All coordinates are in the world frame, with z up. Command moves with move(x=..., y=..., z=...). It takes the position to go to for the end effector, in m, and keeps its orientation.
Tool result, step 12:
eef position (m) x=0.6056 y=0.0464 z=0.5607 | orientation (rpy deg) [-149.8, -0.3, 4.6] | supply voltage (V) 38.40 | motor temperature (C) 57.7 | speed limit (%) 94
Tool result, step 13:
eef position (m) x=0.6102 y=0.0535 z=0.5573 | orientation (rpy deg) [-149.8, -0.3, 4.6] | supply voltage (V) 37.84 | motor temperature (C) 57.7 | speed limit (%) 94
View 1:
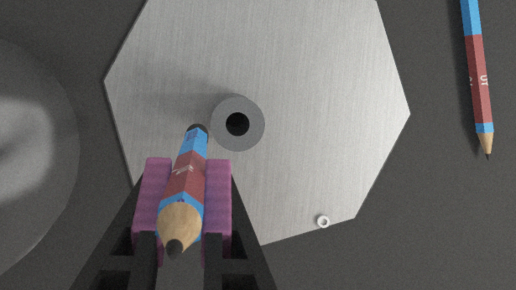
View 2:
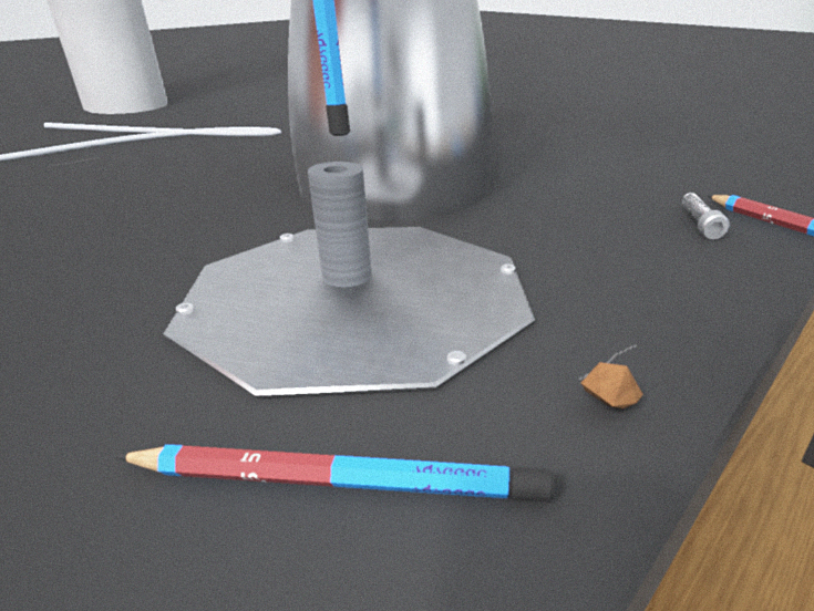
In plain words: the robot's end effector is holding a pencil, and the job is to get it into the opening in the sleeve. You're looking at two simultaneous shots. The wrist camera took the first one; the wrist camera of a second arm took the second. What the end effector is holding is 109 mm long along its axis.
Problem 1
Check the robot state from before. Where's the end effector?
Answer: x=0.6102 y=0.0535 z=0.5573
